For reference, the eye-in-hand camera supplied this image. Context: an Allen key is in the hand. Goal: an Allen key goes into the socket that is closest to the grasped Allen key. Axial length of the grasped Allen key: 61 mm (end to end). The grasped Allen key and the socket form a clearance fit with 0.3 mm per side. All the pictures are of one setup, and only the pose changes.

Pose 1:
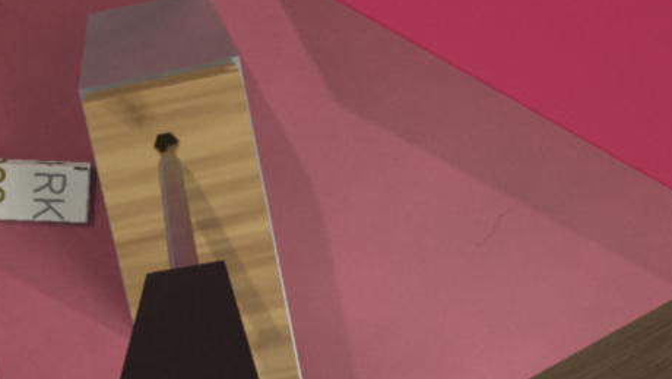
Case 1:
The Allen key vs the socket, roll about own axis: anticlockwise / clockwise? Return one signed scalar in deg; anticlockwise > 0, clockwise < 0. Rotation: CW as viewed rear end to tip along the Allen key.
3
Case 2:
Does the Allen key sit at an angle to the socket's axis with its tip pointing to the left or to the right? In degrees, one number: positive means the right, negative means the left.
0
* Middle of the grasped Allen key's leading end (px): [169, 161]
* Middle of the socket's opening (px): [166, 144]

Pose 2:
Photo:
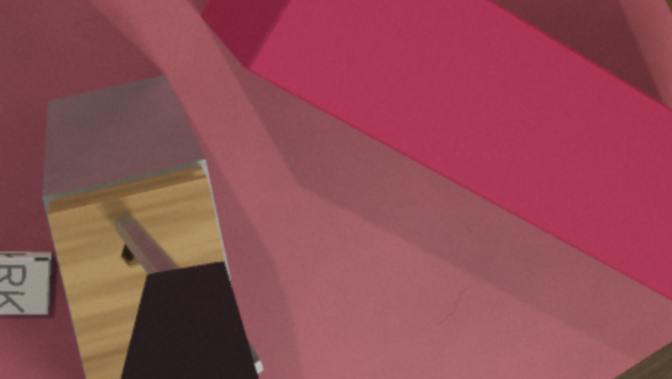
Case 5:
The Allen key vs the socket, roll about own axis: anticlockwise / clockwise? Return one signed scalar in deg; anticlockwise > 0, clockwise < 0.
13
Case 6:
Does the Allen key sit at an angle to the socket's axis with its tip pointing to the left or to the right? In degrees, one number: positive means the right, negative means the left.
-10
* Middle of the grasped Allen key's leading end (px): [125, 224]
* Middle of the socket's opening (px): [133, 254]

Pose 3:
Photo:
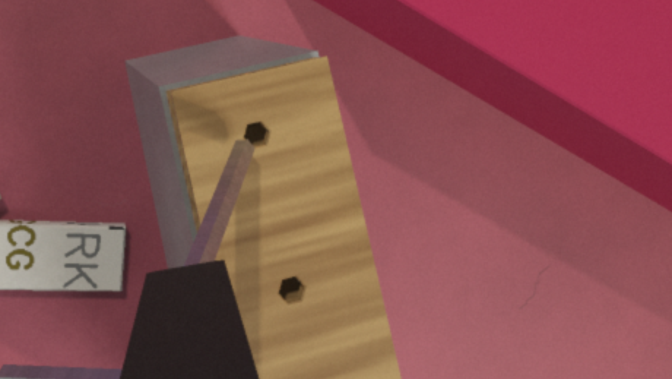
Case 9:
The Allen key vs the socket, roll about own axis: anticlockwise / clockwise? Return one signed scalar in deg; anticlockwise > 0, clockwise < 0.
0
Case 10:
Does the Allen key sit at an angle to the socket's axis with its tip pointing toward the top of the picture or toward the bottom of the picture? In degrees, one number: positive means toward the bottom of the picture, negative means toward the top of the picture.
-31
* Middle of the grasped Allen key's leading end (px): [243, 148]
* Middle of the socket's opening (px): [256, 134]

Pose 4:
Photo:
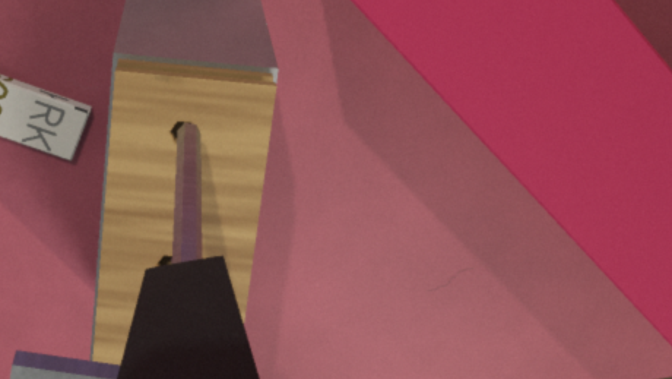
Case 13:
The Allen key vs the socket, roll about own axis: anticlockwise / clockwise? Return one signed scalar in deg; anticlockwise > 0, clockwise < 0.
-2
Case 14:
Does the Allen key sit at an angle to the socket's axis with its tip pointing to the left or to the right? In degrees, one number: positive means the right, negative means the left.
1
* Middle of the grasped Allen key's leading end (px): [189, 131]
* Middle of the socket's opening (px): [183, 133]

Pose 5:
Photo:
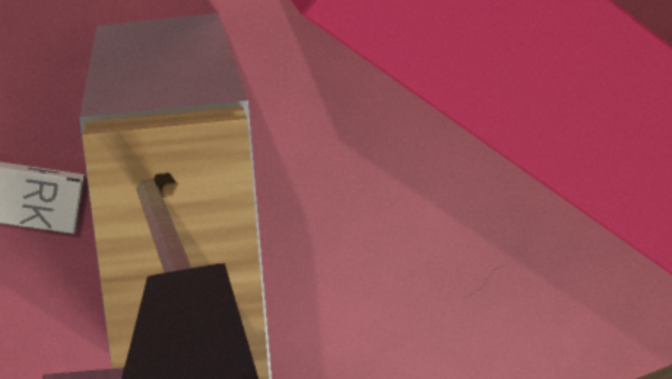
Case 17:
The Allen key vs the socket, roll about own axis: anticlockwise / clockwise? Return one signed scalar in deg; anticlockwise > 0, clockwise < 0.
-6
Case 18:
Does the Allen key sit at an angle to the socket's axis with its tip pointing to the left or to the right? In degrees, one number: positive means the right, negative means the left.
-9
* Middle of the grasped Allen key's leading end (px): [147, 188]
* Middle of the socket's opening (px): [163, 184]

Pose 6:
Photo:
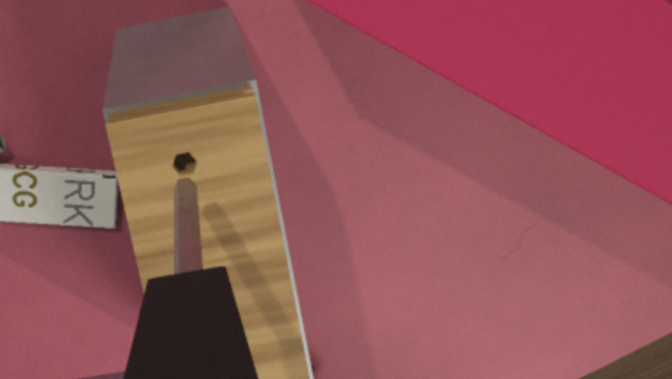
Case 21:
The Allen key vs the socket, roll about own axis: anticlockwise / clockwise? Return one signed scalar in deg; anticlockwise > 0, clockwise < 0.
0
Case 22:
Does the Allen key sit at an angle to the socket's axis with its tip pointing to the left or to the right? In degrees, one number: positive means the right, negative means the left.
0
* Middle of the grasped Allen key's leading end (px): [185, 187]
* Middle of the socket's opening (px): [184, 164]

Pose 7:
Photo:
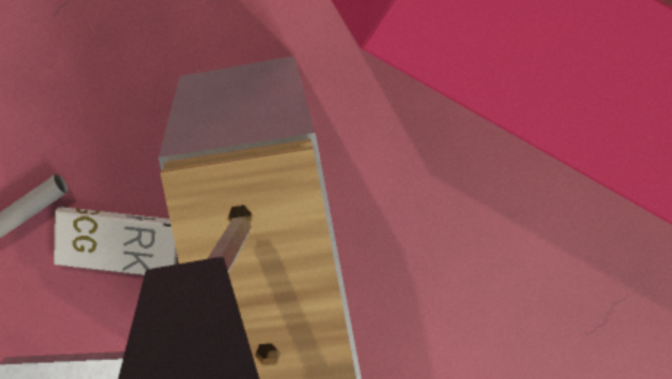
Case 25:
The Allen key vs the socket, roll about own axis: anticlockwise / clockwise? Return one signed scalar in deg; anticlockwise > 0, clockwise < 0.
0
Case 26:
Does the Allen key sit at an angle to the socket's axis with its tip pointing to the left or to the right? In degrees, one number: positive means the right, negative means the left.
9
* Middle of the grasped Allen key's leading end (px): [240, 227]
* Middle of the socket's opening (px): [239, 216]

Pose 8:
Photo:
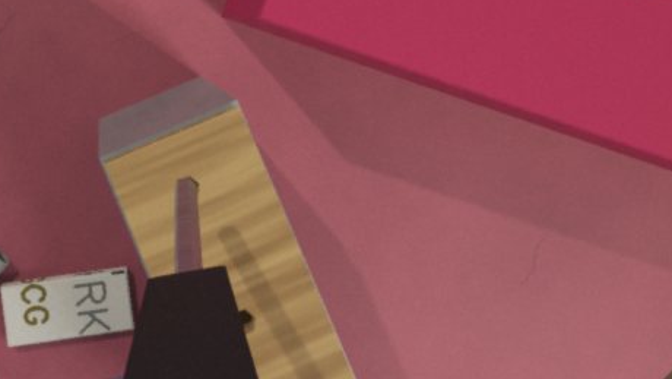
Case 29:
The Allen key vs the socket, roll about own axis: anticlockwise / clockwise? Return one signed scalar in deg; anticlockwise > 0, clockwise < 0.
-7
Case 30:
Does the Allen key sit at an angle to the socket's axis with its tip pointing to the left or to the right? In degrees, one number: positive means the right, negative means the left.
3
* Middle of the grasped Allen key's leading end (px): [185, 186]
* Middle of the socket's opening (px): [187, 188]
